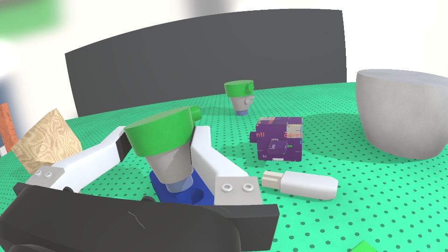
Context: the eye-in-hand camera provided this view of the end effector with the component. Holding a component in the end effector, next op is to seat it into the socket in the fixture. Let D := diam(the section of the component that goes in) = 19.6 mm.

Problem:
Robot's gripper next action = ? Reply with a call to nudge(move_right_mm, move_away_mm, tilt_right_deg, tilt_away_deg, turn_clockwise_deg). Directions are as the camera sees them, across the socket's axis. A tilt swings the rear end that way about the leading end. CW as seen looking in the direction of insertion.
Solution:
nudge(4.3, -11.8, 6, -8, 0)
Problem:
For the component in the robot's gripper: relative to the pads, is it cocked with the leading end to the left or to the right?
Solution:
right
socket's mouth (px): [189, 196]
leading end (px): [180, 185]
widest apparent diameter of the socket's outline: 29 px
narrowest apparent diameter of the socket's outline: 17 px
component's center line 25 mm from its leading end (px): [168, 154]
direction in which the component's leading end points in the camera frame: [0.26, 0.94, 0.22]
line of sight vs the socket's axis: 55°
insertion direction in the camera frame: [0.13, 0.93, 0.33]
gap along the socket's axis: 2.4 mm
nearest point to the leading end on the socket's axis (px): [189, 193]
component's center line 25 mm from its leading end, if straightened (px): [172, 155]
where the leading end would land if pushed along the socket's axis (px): [181, 188]
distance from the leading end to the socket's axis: 12.6 mm
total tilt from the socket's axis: 10°
